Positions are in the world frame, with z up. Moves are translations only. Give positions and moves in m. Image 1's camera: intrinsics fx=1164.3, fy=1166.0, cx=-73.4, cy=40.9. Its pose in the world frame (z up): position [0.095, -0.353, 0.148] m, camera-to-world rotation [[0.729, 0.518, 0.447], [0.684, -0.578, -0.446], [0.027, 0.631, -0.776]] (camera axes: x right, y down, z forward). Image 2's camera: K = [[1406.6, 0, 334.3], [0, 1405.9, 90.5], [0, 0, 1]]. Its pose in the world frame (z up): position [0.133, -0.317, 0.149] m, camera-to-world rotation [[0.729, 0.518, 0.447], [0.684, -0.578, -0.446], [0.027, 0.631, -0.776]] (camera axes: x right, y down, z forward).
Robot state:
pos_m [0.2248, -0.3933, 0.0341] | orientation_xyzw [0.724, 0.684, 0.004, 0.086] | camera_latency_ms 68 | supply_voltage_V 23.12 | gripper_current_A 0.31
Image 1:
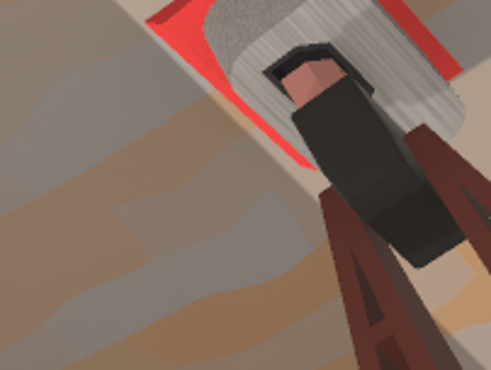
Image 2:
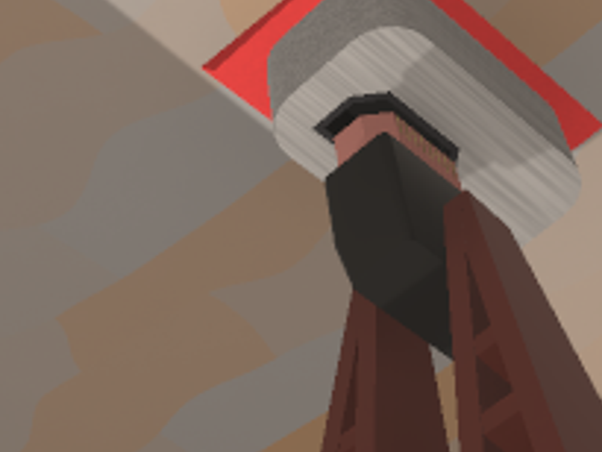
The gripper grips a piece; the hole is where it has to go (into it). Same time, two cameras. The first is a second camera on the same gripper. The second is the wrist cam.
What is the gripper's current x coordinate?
0.2248
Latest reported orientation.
[0.724, 0.684, 0.004, 0.086]
